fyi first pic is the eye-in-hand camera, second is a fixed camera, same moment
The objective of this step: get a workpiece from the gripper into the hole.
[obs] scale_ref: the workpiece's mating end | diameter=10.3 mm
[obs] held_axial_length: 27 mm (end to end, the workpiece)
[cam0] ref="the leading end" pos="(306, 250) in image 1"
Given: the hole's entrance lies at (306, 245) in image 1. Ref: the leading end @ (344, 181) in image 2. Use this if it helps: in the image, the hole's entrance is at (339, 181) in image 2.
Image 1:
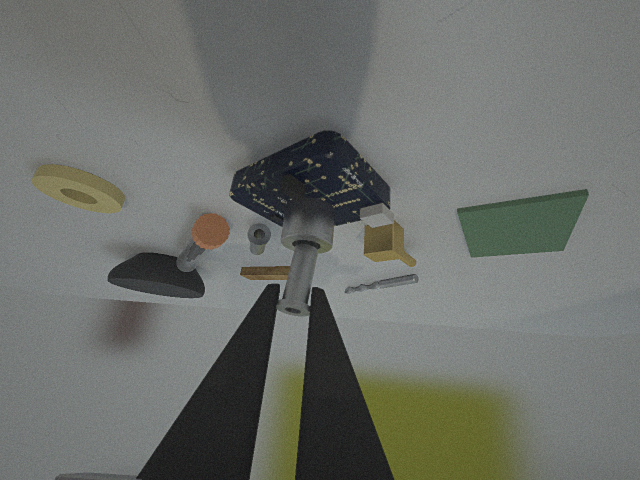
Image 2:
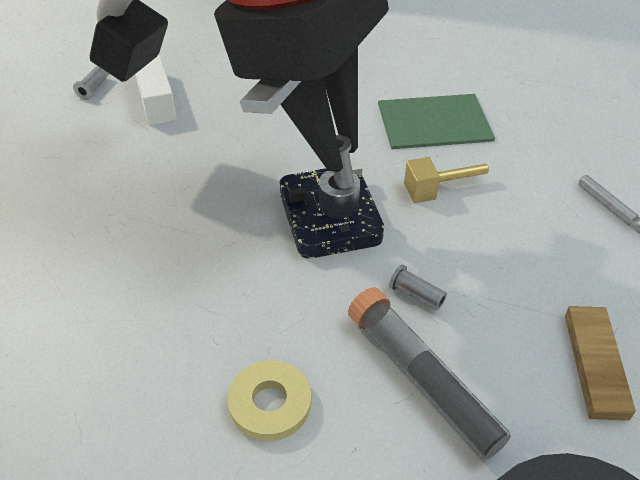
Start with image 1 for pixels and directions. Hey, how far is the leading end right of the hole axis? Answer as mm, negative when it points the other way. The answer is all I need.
0.3
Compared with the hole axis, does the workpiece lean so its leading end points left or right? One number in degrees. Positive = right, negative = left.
5
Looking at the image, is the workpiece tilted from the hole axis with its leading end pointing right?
Yes
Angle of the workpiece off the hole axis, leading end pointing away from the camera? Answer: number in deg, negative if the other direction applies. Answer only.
8
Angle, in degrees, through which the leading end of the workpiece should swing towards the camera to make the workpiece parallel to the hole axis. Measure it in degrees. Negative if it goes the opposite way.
8
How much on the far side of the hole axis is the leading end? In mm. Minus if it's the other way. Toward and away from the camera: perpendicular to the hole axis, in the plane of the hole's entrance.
3.0
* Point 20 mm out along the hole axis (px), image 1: (300, 291)
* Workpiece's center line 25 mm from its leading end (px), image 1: (293, 305)
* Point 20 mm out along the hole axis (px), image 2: (340, 153)
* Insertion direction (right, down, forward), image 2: [0.00, 0.68, 0.74]
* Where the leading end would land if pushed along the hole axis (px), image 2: (344, 183)
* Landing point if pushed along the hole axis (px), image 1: (306, 247)
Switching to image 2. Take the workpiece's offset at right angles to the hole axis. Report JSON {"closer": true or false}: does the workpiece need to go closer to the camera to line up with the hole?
{"closer": false}
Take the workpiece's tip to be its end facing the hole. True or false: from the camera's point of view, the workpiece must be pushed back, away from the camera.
True
